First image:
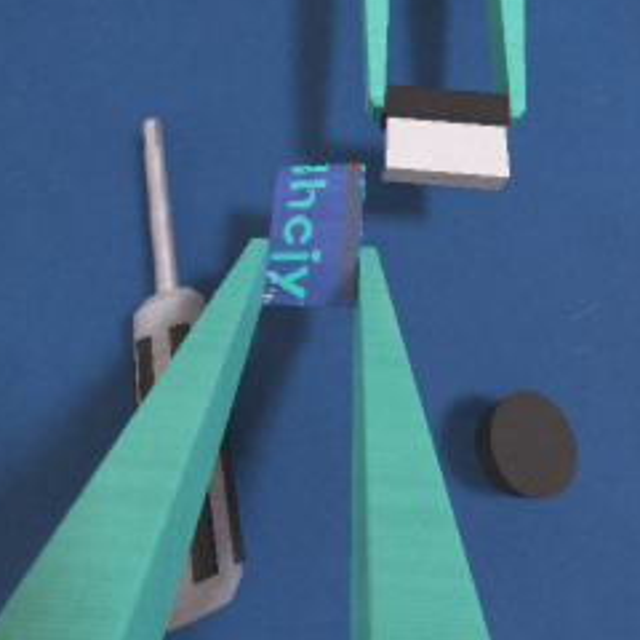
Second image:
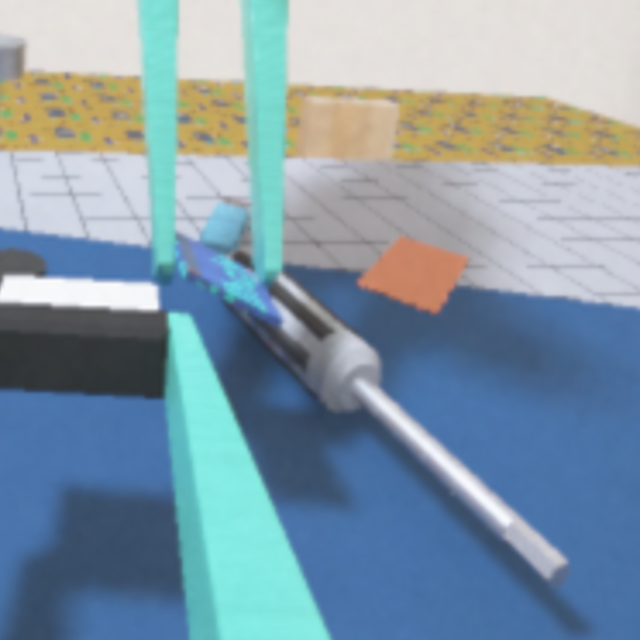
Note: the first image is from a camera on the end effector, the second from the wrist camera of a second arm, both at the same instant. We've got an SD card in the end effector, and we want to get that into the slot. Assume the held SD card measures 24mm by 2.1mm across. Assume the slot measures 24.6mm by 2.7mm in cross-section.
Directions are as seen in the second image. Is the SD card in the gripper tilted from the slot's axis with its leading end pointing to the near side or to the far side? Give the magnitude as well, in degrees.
4° to the near side

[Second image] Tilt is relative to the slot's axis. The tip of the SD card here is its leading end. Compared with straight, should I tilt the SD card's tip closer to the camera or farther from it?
Farther from the camera.

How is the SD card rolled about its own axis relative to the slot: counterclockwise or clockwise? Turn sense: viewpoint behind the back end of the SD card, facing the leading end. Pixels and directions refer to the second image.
counterclockwise

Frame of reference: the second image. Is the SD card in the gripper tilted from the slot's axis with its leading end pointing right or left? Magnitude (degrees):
1° right

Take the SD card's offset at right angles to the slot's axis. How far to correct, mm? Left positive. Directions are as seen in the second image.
33.2 mm

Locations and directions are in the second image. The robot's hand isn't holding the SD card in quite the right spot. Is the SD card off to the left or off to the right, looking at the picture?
It's off to the right.

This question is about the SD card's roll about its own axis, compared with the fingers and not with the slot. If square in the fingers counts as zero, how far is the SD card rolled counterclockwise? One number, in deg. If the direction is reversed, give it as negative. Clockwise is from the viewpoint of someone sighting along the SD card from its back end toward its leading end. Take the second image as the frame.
24
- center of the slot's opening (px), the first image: [444, 178]
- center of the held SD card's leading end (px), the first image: [320, 166]
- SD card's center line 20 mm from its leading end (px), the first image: [313, 249]
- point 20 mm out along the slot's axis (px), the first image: [446, 259]
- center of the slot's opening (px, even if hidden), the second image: [79, 304]
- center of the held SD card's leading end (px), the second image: [233, 298]
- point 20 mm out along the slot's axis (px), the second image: [84, 267]
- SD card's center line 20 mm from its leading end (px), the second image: [219, 269]
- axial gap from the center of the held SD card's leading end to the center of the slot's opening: 0.5 mm
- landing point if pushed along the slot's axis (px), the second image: [233, 299]
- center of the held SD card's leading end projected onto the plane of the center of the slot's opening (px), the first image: [321, 164]

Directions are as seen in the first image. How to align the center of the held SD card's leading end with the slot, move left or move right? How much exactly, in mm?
32.9 mm right
